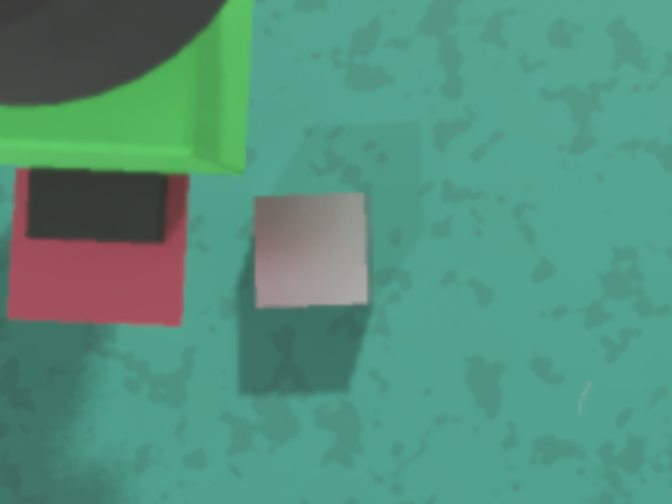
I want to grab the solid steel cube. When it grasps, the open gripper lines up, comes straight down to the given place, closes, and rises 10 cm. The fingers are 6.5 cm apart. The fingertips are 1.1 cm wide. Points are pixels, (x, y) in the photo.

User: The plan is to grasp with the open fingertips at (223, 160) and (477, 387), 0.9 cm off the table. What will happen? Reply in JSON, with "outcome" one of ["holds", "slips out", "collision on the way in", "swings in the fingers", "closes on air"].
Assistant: {"outcome": "holds"}
